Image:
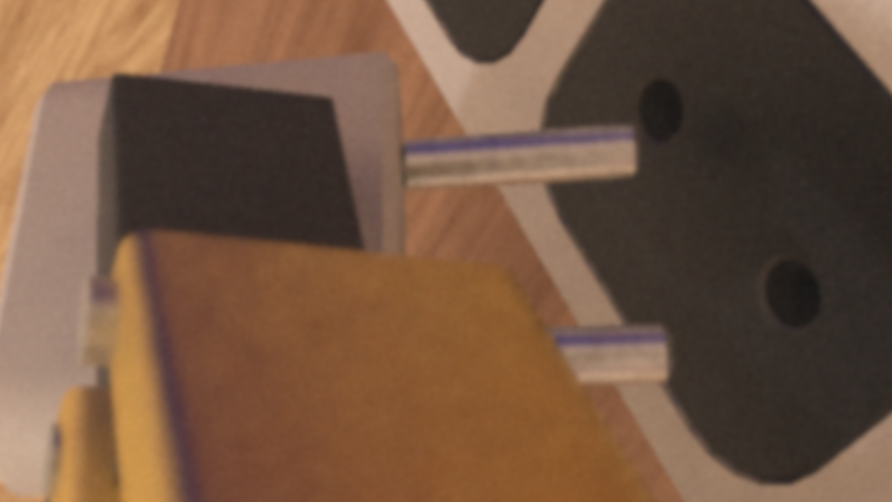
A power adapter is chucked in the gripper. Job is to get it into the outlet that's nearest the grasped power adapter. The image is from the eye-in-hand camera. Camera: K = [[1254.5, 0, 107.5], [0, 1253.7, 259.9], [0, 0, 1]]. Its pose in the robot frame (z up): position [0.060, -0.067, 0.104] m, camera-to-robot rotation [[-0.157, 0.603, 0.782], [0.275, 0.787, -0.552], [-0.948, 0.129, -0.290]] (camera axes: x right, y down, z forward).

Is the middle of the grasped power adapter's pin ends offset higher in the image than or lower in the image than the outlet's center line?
Lower

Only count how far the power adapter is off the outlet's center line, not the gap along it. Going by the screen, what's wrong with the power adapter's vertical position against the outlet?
It's low

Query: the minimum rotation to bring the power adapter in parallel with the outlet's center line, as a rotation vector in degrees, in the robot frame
[-23, -24, 0]

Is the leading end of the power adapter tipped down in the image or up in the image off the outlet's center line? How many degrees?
Down, 6 degrees

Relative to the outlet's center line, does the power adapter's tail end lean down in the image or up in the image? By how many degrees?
Up, 6 degrees

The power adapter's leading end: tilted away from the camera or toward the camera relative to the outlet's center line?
Toward

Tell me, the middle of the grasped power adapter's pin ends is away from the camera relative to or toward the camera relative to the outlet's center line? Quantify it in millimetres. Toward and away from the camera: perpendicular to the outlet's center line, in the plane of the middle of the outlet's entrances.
0 mm

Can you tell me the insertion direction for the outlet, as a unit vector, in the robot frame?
[0.00, 0.00, -1.00]

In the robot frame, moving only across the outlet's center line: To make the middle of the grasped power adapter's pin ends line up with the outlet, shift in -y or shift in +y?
-y

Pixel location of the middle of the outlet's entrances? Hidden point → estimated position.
(718, 198)

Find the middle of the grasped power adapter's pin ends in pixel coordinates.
(652, 246)

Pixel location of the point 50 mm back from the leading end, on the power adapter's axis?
(35, 275)

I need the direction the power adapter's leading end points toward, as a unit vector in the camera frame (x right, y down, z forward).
[0.96, -0.05, -0.27]

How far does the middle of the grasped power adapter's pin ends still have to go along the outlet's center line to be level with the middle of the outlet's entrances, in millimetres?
7 mm

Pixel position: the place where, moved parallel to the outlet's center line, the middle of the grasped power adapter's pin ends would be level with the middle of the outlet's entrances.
(729, 234)

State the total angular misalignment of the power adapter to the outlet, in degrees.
33 degrees

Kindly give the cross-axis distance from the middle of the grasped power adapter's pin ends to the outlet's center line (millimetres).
3 mm
